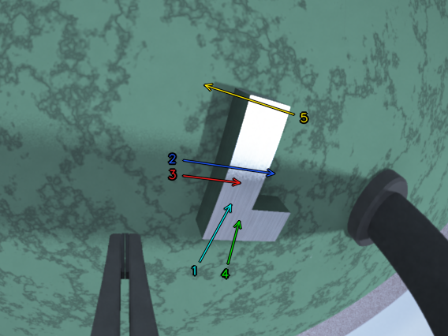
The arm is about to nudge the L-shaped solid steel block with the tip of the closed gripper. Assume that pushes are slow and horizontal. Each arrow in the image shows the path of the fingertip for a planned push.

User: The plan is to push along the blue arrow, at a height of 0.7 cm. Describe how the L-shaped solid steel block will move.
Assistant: It slides, and turns clockwise by about 40° (seen from above).
